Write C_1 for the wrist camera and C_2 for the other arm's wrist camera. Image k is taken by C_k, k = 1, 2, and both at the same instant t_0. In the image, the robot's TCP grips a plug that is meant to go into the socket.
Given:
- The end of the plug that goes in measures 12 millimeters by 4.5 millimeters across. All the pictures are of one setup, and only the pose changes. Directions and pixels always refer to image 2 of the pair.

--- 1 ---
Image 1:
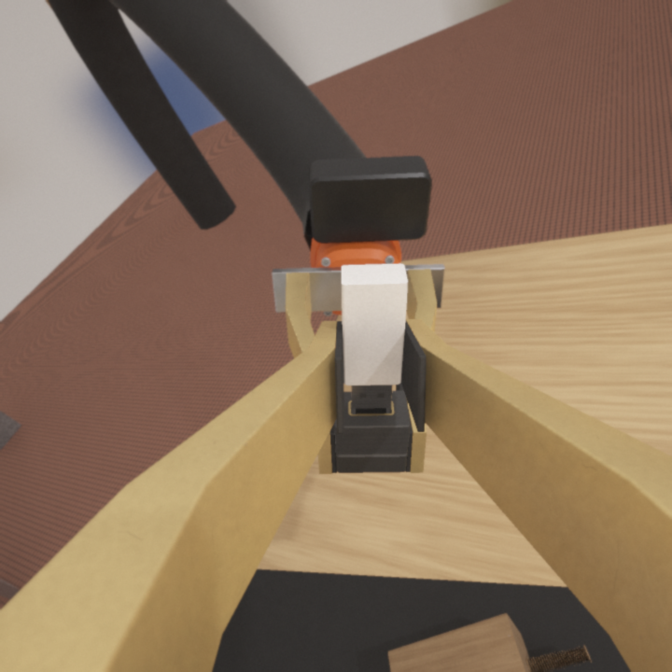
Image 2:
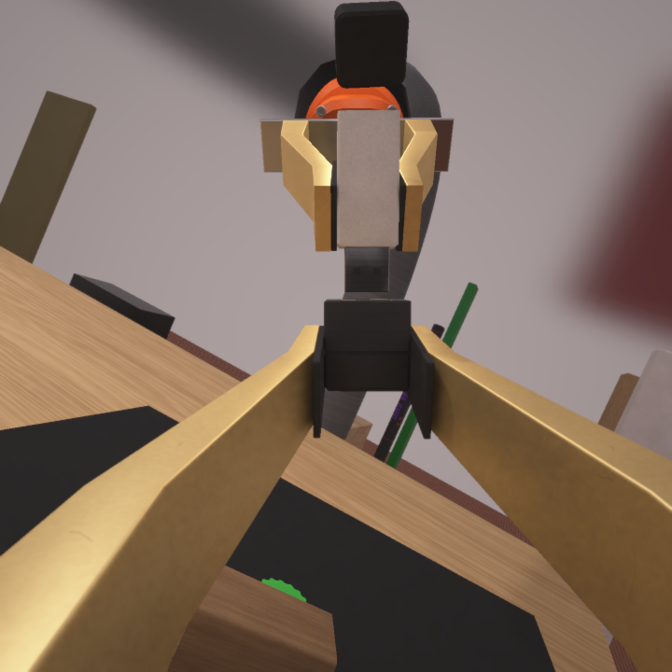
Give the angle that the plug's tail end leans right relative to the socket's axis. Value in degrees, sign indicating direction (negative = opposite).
0

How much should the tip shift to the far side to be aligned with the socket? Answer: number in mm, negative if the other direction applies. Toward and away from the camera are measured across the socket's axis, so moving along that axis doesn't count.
0.0

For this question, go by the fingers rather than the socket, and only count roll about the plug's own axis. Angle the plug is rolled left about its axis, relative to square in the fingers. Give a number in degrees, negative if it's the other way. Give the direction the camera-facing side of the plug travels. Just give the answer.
0

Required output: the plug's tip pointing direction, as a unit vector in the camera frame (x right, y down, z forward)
[0.00, 1.00, 0.09]

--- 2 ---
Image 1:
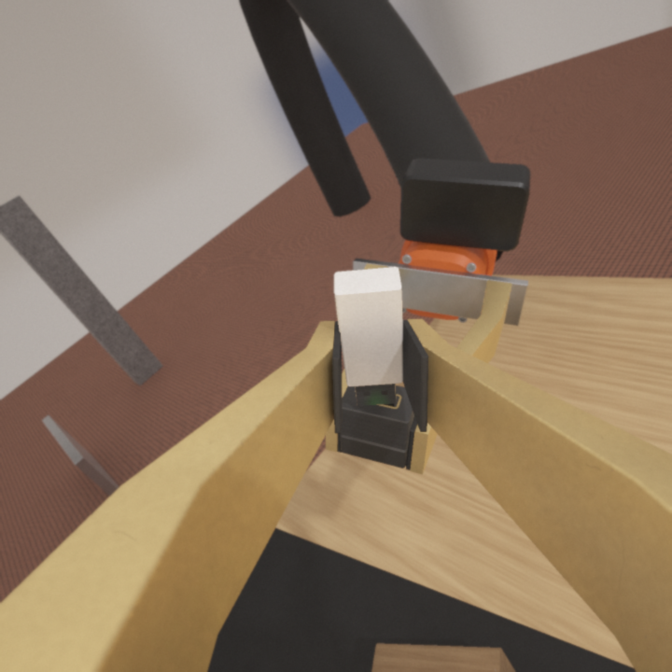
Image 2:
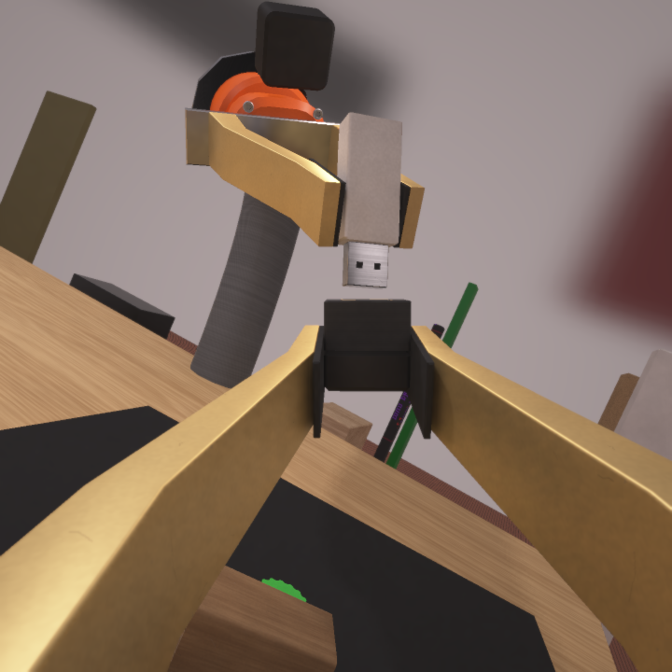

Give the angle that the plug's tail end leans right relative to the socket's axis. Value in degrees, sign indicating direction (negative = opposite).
2

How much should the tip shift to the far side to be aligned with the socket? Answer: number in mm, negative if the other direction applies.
-4.2

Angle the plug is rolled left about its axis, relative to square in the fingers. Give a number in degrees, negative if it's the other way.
0

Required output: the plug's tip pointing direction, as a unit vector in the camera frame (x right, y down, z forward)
[-0.04, 1.00, -0.01]

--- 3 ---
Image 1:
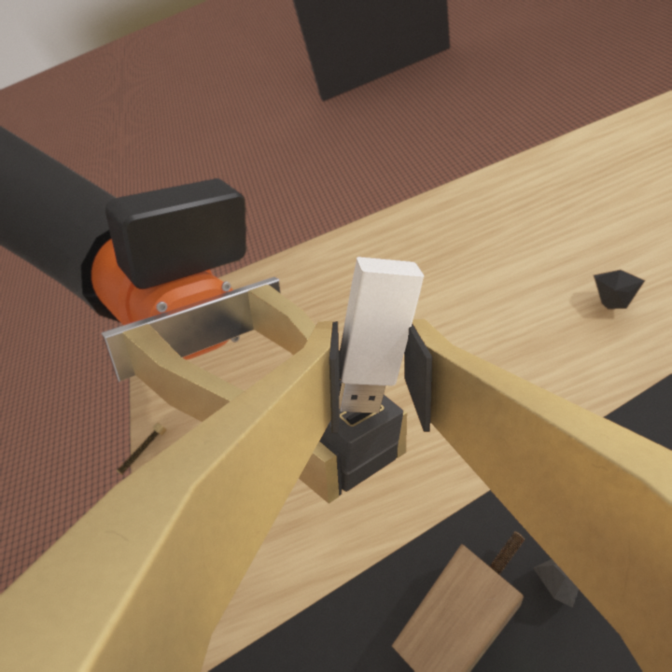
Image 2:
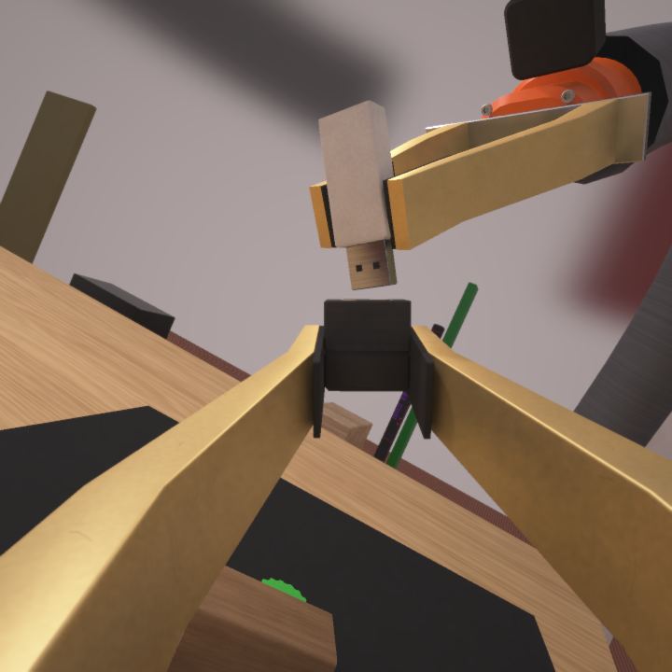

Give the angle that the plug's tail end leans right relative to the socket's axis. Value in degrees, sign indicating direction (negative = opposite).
-8

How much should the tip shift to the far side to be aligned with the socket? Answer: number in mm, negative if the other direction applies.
-0.7

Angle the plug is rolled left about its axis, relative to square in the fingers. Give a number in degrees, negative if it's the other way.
-8

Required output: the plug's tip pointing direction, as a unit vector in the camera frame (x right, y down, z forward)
[0.14, 0.99, 0.09]
